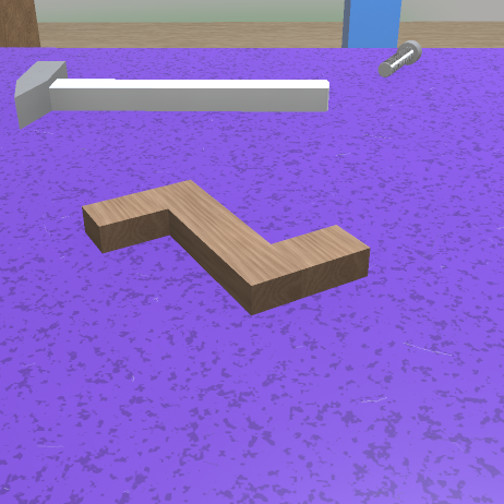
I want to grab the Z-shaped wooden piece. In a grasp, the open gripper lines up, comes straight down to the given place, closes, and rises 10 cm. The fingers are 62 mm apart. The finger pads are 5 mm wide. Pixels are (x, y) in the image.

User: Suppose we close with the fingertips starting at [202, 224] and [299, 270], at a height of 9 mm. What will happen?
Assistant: A finger hits the Z-shaped wooden piece on the way in.
